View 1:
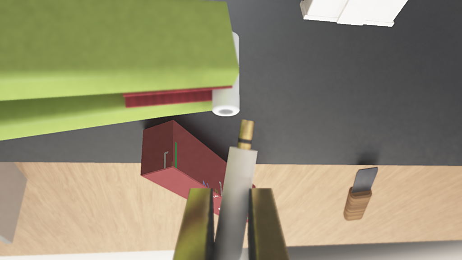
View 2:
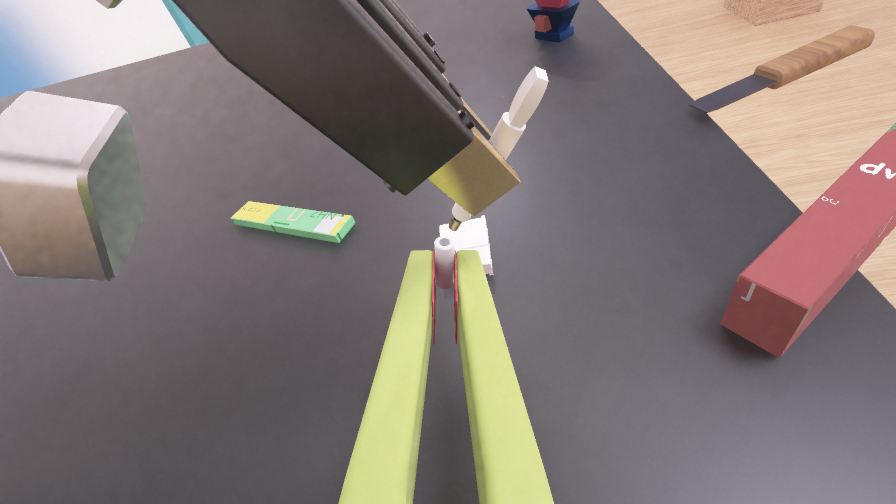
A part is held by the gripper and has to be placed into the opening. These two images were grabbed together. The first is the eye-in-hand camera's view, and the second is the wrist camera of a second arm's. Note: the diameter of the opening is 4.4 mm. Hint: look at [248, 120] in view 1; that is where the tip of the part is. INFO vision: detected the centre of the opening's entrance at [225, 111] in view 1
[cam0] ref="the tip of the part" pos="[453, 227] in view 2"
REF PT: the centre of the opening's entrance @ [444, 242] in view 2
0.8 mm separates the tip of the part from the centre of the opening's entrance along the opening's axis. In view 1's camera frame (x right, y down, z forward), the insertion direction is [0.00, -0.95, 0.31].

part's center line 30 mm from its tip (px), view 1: [232, 221]
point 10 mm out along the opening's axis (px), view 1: [225, 146]
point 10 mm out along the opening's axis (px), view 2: [444, 222]
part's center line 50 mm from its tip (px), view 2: [511, 125]
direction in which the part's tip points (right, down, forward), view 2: [-0.35, 0.58, 0.73]
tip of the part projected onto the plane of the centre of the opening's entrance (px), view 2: [453, 229]
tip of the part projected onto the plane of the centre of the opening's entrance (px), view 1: [248, 117]
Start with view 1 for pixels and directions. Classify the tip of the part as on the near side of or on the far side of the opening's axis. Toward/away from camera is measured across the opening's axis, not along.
far side
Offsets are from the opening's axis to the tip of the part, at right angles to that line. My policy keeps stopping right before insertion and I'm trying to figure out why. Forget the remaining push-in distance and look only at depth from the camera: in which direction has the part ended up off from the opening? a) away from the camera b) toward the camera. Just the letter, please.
a
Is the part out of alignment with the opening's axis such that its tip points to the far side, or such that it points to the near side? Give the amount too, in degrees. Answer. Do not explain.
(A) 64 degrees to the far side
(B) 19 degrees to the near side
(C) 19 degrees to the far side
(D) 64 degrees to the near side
B
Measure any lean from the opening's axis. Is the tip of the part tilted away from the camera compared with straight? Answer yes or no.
no
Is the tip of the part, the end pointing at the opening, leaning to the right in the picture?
Yes
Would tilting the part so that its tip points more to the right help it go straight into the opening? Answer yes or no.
no
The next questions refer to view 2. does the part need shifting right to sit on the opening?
no
